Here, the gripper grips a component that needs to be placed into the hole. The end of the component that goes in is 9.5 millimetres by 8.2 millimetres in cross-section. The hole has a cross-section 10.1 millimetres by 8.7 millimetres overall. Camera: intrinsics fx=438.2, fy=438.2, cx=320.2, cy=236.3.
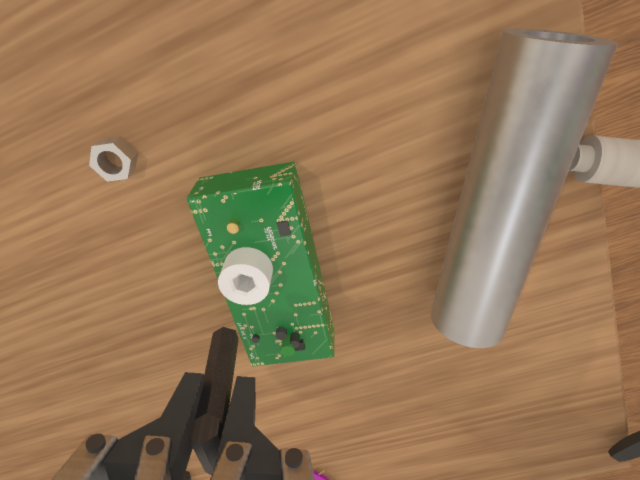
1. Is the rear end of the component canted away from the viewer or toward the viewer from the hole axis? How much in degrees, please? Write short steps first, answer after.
If it were straight, the component would be seen about 46° from end-on
It's seen about 48° from end-on
Its rear end leans 48 - 46 = 2° away from the viewer, so its leading end points toward the viewer
Answer: away, 2°

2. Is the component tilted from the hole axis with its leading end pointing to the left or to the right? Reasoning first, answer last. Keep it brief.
Leading end at (226, 334)
30 mm back along its center line: (213, 409)
If it were straight, that would be at (204, 406)
The difference has a component of 8.7 px to the right
At about 3.36 px/mm, that's 8.7 / 3.36 = 2.6 mm
Its rear end leans asin(2.6 / 30) = 5° that way, so its leading end points to the left
Answer: left

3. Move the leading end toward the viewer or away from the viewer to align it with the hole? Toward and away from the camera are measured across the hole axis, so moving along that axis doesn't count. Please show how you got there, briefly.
Leading end at (226, 334), hole at (243, 285)
Gap along the axis ≈ 30.0 mm
Pushed straight in, it lands at (241, 282)
Its miss has a component of 1.6 px toward the viewer
Scale that way ≈ 1.87 px/mm
Offset = 1.6 / 1.87 = 0.9 mm
Answer: away

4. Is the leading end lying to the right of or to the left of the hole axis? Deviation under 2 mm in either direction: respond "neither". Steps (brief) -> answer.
Leading end at (226, 334), hole at (243, 285)
Gap along the axis ≈ 30.0 mm
Pushed straight in, it lands at (241, 282)
Its miss has a component of 2.9 px to the left
Scale that way ≈ 2.43 px/mm
Offset = 2.9 / 2.43 = 1.2 mm
Answer: neither
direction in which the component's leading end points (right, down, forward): [-0.05, -0.57, 0.82]
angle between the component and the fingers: 6°
